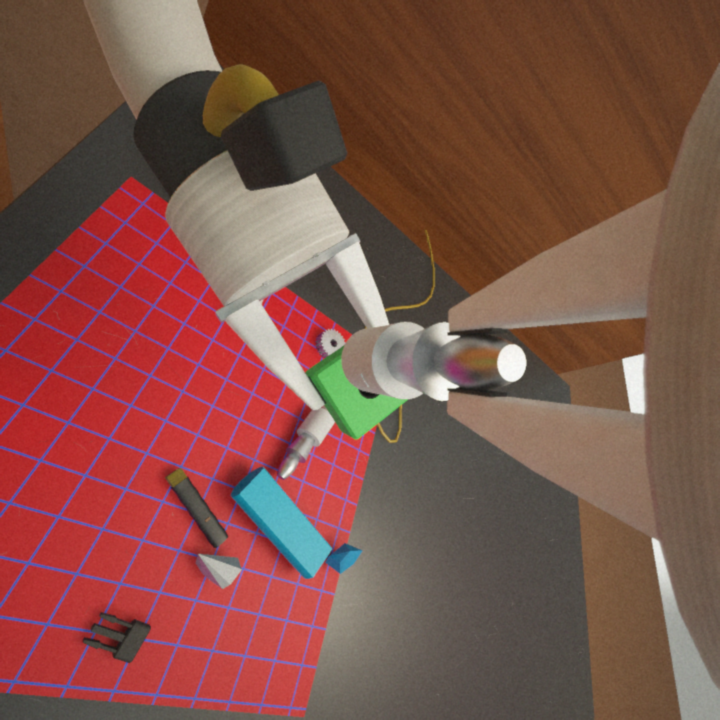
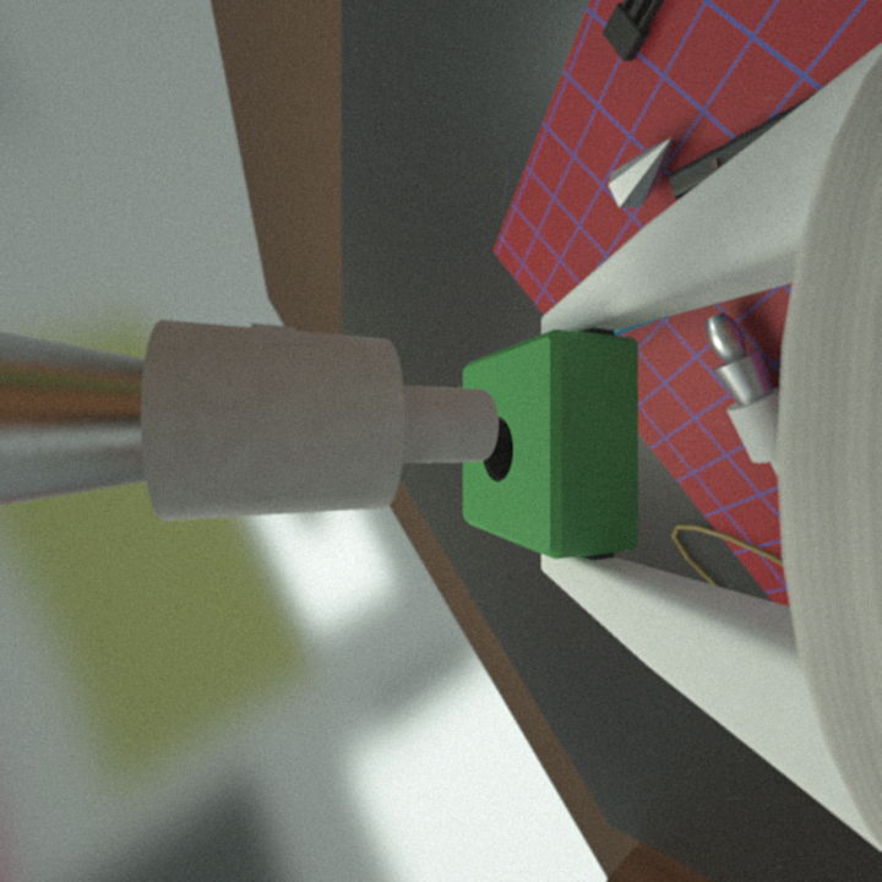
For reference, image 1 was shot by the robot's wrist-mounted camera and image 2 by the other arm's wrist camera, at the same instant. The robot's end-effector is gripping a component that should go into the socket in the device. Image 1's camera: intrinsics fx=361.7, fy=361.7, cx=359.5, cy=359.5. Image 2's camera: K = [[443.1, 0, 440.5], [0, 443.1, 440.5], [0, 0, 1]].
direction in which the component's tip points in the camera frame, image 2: [0.93, 0.00, 0.36]
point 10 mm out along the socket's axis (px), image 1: x=377, y=386
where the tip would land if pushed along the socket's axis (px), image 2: x=544, y=426
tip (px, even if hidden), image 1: x=355, y=359
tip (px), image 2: x=481, y=425
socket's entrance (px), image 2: x=496, y=449
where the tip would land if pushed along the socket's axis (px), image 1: x=345, y=359
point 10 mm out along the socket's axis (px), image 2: x=461, y=449
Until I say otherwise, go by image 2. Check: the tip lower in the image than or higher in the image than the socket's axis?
higher
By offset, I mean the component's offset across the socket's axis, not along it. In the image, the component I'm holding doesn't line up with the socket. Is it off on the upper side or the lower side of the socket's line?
upper
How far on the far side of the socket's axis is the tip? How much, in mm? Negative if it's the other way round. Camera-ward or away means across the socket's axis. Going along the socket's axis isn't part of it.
-21
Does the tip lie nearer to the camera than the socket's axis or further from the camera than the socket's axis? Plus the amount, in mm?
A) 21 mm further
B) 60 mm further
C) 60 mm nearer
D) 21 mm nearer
D
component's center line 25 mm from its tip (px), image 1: x=375, y=360
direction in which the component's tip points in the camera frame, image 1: [-0.39, -0.01, 0.92]
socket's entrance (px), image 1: x=370, y=385
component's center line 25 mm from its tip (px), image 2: x=357, y=423
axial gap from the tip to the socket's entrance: 15 mm
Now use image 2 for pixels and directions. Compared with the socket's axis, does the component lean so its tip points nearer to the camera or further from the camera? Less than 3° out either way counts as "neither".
neither
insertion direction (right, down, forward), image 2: [0.93, 0.00, 0.36]
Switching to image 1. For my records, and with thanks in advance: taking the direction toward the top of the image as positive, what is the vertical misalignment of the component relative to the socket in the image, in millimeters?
+13 mm
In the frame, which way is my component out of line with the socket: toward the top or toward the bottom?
top
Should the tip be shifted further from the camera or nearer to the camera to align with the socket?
further
